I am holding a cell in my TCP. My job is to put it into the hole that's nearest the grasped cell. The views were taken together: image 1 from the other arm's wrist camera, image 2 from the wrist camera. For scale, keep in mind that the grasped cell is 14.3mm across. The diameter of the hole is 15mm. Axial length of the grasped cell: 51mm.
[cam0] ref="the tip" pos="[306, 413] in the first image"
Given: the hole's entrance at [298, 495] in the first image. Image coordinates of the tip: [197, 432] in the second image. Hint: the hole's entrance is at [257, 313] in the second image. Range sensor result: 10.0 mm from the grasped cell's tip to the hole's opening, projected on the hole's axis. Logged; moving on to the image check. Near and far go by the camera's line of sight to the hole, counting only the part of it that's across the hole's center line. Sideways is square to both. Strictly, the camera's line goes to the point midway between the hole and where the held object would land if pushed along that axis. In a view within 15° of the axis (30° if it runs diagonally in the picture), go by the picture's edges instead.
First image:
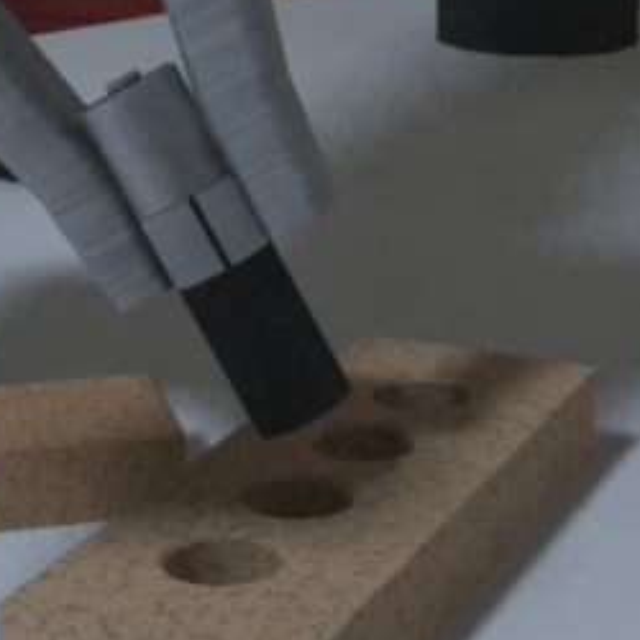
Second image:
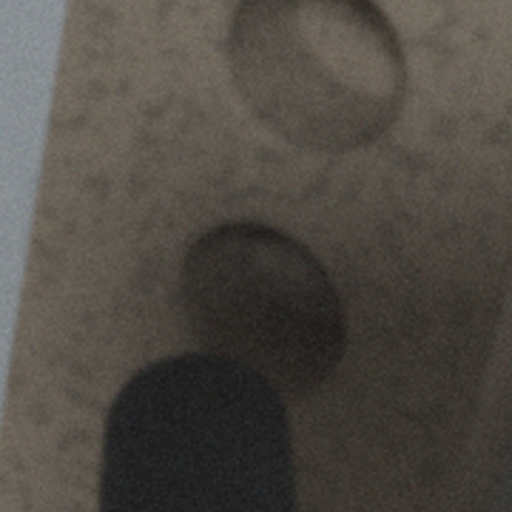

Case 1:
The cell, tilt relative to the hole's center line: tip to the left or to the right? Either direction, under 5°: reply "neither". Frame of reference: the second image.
left
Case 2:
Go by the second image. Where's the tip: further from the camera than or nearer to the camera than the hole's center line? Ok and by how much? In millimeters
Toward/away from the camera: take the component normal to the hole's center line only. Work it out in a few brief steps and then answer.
The second image: tip at [197, 432], hole at [257, 313]
The first image: tip at [306, 413], hole at [298, 495]
Let g be the gap along the axis, d the offset away from the second image's camera, and s the offset to the right in the second image
s ≈ 3.1 mm
In the second image it looks 9.4 mm out along the axis: 0.63 g + 0.77 d - 0.01 s = 9.4
In the first image it looks 11.1 mm out along the axis: 0.92 g + 0.24 d + 0.3 s = 11.1
Solving: g = 10.0 mm, d = 4.1 mm
So: 4.1 mm further
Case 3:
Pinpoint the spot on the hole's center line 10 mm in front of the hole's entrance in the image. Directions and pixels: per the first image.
[297, 426]
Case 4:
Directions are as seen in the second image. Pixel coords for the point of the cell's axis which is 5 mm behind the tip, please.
[197, 471]
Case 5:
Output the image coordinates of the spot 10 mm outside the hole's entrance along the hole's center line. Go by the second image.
[196, 373]
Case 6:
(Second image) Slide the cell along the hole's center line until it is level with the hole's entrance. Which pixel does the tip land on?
[256, 370]
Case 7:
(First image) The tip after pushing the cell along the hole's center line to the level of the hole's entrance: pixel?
[307, 481]
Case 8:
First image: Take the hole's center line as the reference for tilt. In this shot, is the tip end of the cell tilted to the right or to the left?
It's tilted to the right.
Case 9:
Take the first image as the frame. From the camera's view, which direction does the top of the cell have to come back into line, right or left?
Right
